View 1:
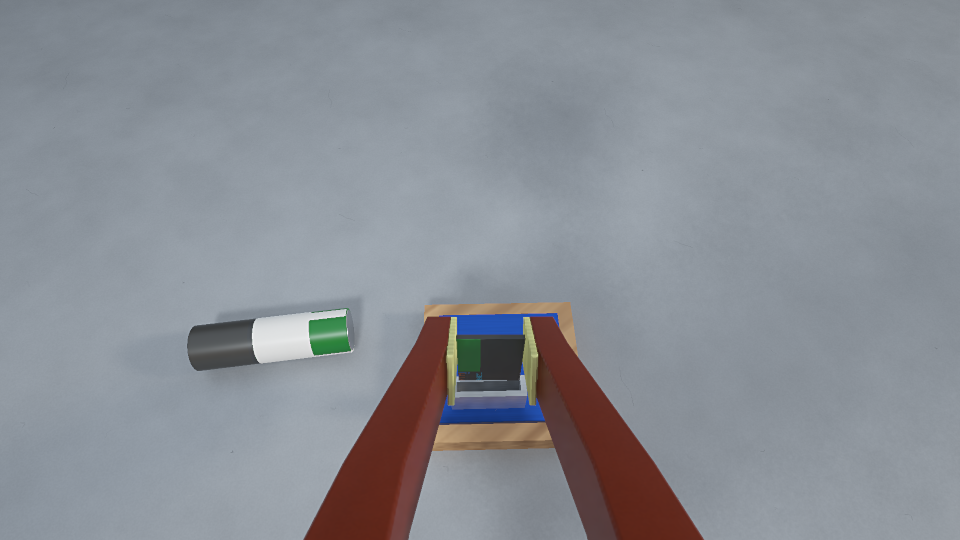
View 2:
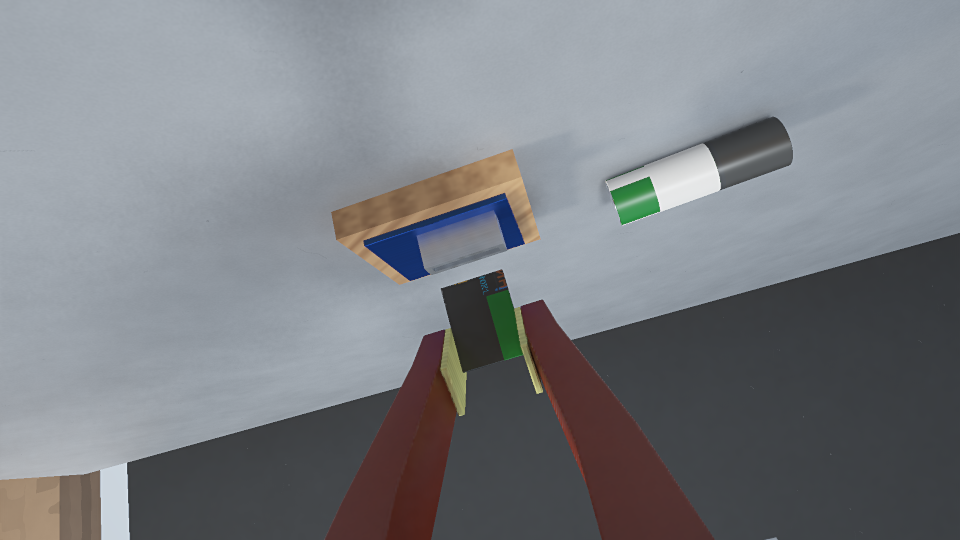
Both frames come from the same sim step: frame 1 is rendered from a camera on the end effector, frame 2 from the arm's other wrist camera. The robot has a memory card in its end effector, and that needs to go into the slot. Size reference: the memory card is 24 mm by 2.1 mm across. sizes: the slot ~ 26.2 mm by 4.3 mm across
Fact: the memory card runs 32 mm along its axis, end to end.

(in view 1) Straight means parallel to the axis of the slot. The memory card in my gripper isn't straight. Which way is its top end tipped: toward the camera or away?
Away from the camera.
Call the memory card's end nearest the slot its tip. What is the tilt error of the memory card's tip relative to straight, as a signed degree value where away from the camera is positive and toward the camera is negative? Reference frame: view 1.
-3°
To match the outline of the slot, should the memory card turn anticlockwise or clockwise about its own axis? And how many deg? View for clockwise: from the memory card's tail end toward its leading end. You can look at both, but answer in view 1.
Anticlockwise, 1°
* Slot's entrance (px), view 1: (488, 386)
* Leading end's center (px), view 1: (489, 378)
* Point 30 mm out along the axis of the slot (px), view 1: (490, 353)
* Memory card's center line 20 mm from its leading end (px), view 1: (490, 353)
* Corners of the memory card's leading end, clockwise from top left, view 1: (458, 375), (519, 375), (519, 380), (458, 380)
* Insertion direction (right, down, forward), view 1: [0.00, 0.57, 0.82]
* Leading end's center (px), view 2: (471, 279)
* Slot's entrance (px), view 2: (466, 259)
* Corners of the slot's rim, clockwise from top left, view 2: (432, 268), (498, 247), (500, 250), (435, 271)
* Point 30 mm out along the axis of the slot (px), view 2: (486, 336)
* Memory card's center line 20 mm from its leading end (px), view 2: (486, 331)
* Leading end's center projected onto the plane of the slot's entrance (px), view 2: (466, 259)
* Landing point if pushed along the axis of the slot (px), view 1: (488, 386)
